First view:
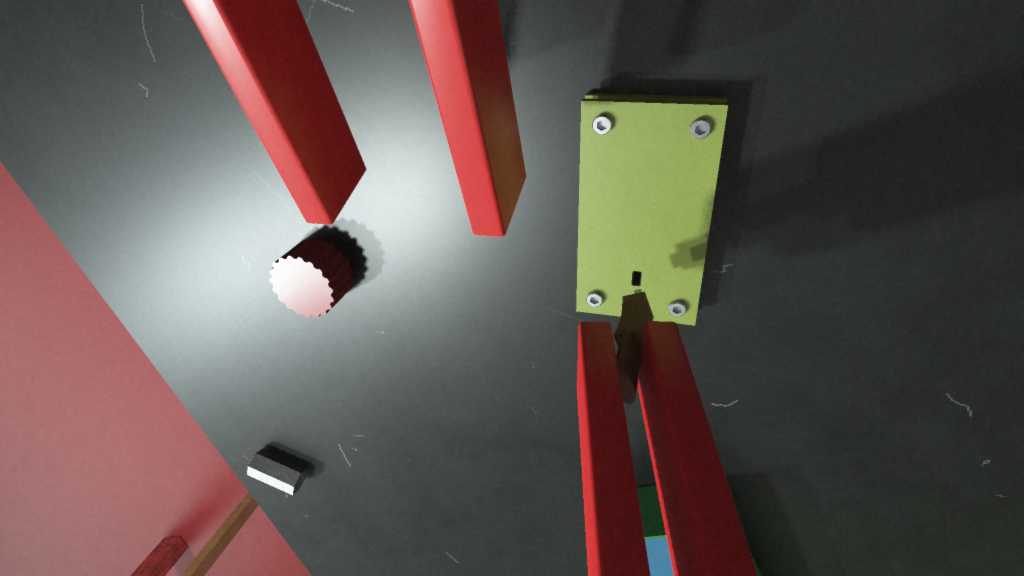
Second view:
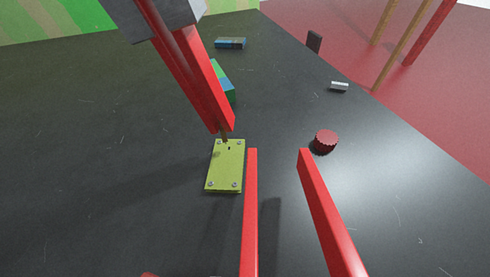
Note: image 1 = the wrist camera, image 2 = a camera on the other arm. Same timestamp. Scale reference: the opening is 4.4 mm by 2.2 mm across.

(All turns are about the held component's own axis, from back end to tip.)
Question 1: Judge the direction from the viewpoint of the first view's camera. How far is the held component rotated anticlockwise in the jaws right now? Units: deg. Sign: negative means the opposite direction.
21

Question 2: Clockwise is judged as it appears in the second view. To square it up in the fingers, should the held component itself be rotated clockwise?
Yes

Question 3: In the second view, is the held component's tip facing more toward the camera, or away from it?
Away

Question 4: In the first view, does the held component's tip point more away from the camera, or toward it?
Away

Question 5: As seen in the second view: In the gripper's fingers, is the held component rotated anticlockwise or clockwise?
Anticlockwise
